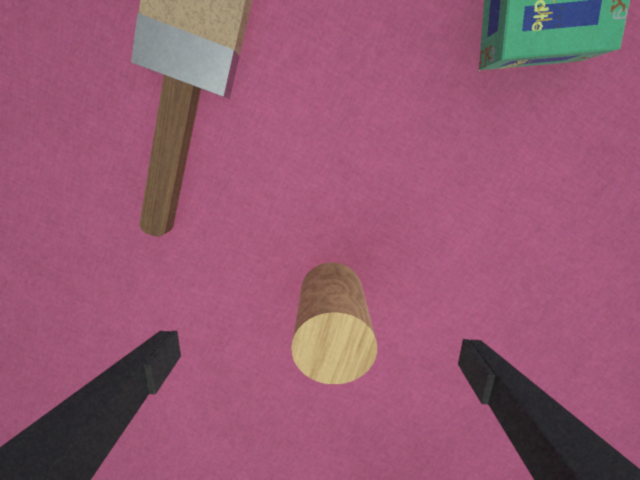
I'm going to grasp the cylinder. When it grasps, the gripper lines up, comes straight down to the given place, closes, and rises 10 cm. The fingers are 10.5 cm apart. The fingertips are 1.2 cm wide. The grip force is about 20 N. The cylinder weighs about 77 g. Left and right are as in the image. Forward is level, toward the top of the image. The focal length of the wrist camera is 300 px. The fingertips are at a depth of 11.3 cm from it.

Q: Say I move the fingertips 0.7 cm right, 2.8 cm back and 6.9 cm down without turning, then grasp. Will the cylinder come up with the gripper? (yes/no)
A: yes

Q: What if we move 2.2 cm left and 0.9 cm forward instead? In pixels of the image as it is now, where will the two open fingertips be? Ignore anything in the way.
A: (116, 321) and (401, 329)

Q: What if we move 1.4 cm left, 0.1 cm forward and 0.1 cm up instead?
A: (141, 341) and (423, 349)
